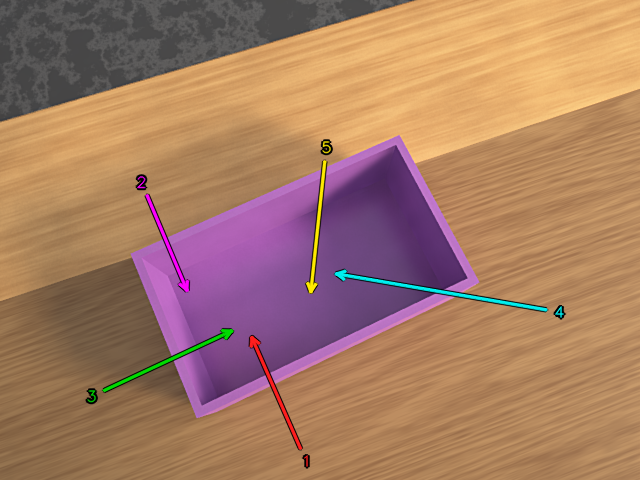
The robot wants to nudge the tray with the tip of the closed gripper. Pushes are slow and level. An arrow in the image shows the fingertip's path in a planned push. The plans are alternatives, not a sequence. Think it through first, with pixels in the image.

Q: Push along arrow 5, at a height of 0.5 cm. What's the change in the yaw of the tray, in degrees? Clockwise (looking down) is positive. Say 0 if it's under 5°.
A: Center of mass: [305, 279]
Path: [324, 161] to [310, 291]
Looking along the push, its line passes 0.3 cm left of the center of mass.
The fingertip meets that side 31° from head-on, so it slides along it, and the force ends up left of the center of mass.
That turns it clockwise.
Answer: 25

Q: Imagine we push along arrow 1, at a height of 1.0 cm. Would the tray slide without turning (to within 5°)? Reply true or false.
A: Center of mass: [305, 279]
Path: [300, 448] to [251, 337]
Looking along the push, its line passes 3.8 cm left of the center of mass.
Pushing on the left turns it clockwise.
Answer: false
